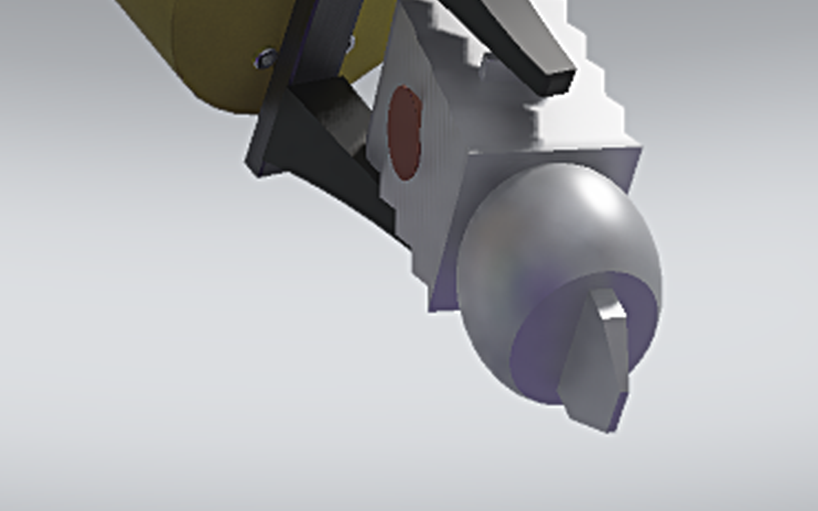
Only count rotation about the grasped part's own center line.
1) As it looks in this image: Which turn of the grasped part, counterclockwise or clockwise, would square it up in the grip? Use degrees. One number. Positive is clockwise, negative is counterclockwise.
6

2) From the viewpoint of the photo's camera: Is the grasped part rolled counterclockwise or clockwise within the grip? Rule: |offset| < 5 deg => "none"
counterclockwise

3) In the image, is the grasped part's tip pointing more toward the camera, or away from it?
toward

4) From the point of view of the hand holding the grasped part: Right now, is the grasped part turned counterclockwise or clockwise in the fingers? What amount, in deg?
6 deg clockwise

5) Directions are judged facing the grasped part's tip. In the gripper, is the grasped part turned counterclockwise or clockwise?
counterclockwise
